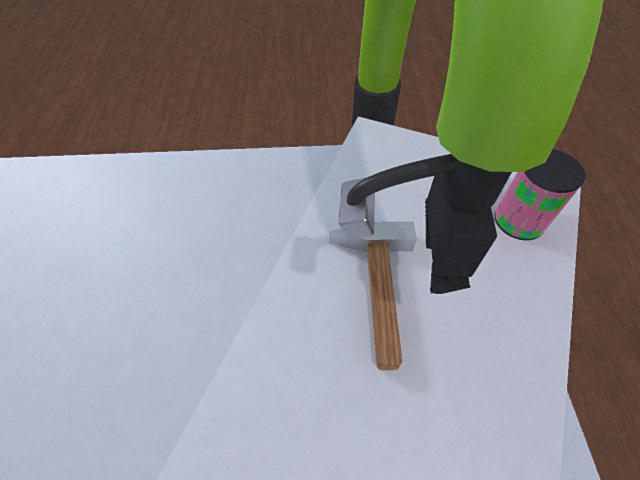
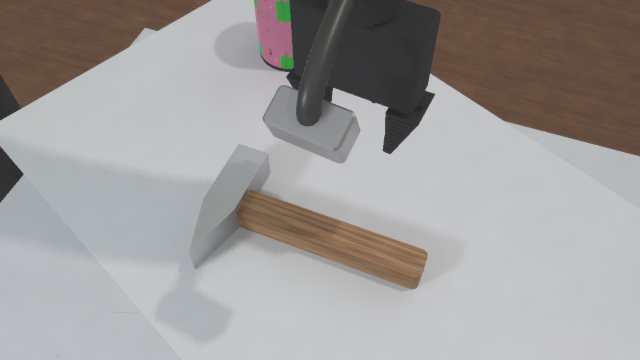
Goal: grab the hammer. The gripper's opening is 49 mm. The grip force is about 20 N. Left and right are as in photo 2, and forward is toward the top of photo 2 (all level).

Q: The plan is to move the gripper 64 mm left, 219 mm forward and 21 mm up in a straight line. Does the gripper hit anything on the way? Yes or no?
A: No
